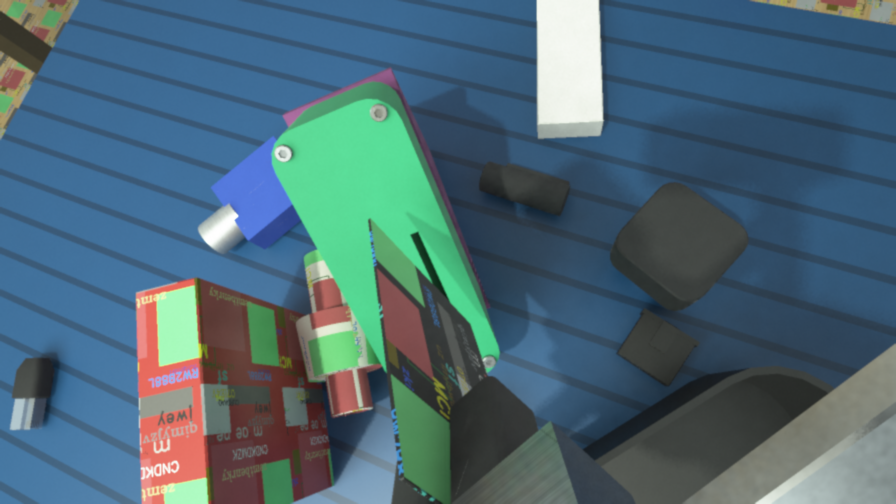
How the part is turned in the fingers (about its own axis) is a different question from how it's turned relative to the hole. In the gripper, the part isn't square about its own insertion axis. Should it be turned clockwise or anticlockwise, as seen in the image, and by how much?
anticlockwise, 8.3°
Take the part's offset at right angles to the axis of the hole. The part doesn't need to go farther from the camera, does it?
Yes, it does.
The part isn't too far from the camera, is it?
No, it isn't.
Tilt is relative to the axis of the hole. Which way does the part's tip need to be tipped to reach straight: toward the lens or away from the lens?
Away from the lens, by 9.0°.
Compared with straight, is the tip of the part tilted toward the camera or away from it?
The tip is tilted 9.0° toward the camera.
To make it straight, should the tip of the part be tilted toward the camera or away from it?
The tip should be tilted 9.0° away from the camera.
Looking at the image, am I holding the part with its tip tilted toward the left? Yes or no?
Yes
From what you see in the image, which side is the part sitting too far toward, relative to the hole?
The left
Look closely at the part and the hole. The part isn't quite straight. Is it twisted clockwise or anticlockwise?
anticlockwise
